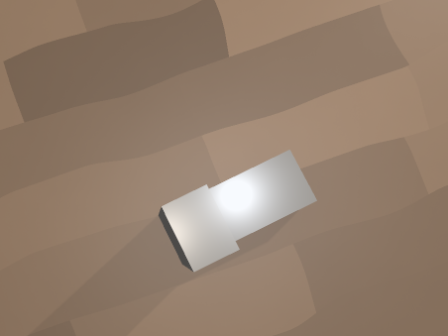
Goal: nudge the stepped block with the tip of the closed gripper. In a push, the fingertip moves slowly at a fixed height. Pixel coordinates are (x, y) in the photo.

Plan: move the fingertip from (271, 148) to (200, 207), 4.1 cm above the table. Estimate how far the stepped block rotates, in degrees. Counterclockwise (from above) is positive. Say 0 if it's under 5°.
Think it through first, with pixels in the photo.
In the photo, it goes mostly left.
The center of mass is at (219, 216). Projected to the push's height, it's at (228, 213).
The push's line passes above the center of mass.
Pushing left, above the center of mass, turns it counterclockwise.
Answer: 18
